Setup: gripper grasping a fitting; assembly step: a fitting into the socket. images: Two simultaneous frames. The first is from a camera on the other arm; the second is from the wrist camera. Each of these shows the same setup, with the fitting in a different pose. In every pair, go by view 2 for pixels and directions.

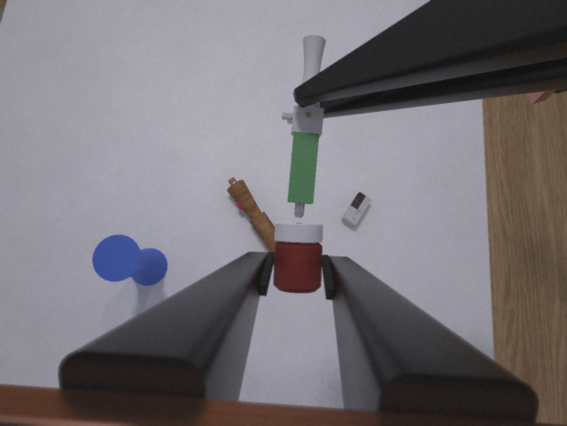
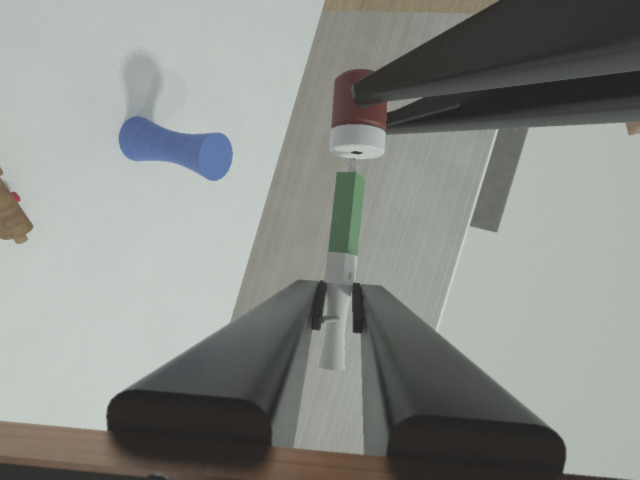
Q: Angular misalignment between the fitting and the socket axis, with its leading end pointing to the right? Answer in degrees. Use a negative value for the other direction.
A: 2
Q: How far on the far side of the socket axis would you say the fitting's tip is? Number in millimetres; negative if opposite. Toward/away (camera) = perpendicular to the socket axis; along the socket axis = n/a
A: 1

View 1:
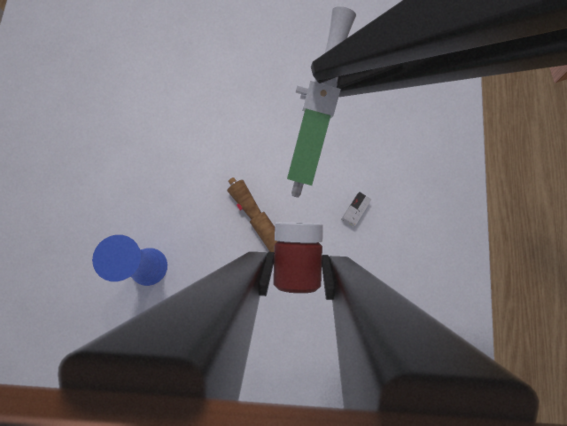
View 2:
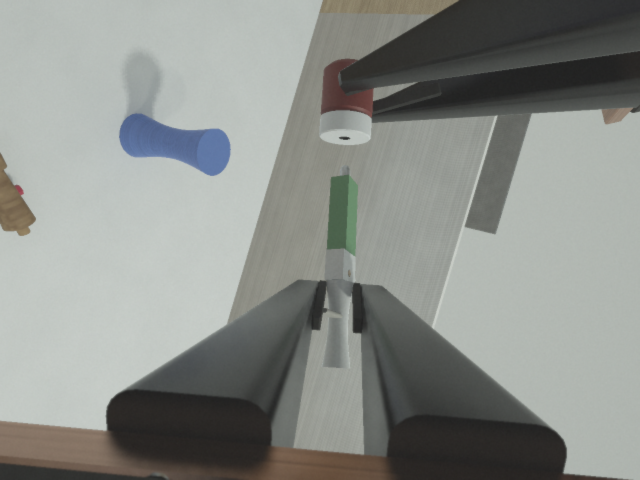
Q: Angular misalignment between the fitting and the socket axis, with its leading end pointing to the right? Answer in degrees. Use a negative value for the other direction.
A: -1
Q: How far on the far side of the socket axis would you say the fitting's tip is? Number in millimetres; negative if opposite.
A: 1

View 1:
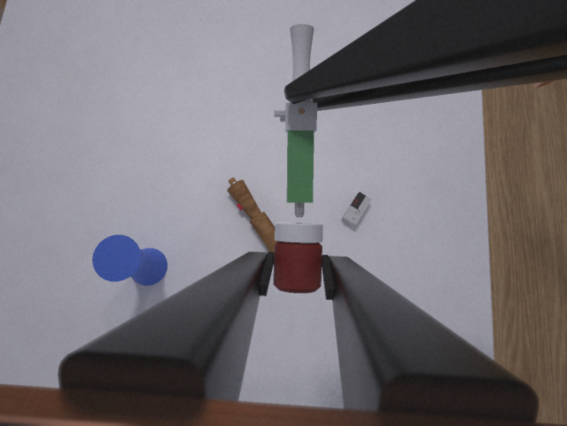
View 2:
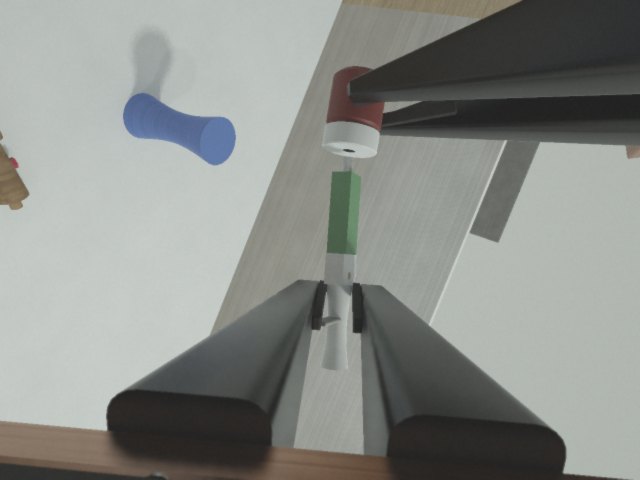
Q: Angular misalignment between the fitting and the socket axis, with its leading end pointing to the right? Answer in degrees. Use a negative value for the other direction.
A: -5
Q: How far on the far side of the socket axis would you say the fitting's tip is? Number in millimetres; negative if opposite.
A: 0
